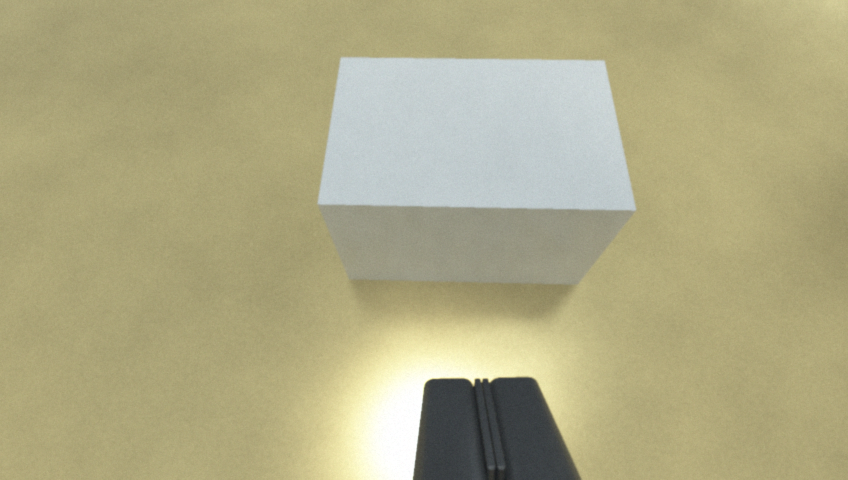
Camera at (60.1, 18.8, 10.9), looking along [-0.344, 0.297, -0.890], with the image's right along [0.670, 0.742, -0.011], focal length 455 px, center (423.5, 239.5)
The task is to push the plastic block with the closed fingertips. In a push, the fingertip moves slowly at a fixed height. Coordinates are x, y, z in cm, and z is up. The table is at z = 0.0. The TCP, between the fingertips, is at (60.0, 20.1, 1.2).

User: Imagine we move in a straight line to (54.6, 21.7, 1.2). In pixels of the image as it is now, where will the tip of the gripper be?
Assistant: (368, 203)

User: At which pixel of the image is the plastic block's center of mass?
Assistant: (466, 178)

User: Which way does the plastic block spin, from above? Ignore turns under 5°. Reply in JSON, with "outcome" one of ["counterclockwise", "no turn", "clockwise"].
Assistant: {"outcome": "clockwise"}

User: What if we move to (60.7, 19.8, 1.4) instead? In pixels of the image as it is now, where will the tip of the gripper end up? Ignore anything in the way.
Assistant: (495, 457)

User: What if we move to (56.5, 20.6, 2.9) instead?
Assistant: (373, 249)

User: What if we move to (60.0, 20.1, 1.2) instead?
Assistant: (477, 421)
